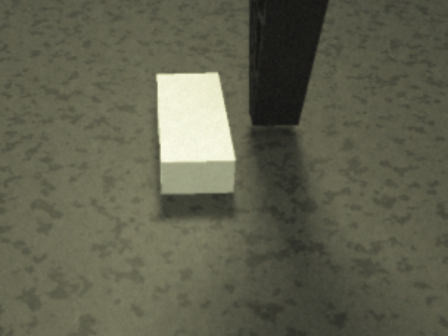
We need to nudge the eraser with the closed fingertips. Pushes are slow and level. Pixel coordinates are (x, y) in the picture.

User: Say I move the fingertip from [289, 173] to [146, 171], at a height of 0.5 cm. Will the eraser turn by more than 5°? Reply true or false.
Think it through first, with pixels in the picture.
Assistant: In the picture, it goes mostly left.
The center of mass is at [192, 128].
The push's line passes below the center of mass.
Pushing left, below the center of mass, turns it clockwise.
Answer: true
